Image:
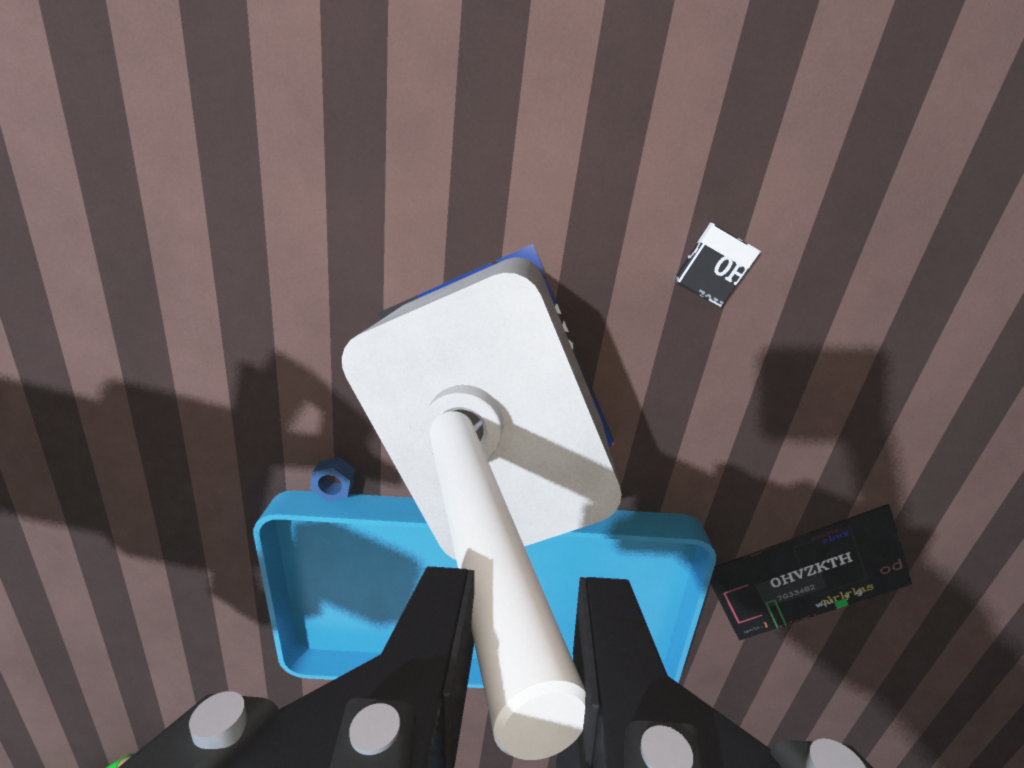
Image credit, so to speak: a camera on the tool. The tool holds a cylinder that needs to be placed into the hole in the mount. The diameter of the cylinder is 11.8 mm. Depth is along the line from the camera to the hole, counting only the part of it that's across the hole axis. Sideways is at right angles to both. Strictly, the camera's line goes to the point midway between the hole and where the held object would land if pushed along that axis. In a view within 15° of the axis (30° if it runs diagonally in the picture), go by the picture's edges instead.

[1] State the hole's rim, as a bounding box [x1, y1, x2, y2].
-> [439, 411, 483, 451]
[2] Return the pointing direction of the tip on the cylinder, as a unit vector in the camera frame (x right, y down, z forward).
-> [-0.24, -0.31, 0.92]
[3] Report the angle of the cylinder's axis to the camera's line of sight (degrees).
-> 25°
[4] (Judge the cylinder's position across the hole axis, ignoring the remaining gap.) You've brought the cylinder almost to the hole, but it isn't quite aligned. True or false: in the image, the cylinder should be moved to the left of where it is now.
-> False
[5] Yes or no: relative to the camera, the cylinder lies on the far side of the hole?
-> No
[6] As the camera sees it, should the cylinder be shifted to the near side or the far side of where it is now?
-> the far side
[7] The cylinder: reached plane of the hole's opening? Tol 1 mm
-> no
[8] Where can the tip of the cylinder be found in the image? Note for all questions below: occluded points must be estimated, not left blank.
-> [451, 430]
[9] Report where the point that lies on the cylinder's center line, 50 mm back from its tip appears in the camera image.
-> [486, 541]
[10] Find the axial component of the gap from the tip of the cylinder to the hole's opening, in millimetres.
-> 5.3 mm
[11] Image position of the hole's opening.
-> [461, 431]
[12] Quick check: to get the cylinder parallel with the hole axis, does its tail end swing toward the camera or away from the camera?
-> away
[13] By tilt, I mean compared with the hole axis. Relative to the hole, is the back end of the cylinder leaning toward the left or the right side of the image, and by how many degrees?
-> Toward the right side, 16 degrees
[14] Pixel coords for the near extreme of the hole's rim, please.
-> [468, 412]
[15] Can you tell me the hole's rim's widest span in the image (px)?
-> 44 px
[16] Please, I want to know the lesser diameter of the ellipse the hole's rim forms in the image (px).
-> 39 px
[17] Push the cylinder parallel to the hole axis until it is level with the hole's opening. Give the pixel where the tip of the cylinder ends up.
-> [454, 422]
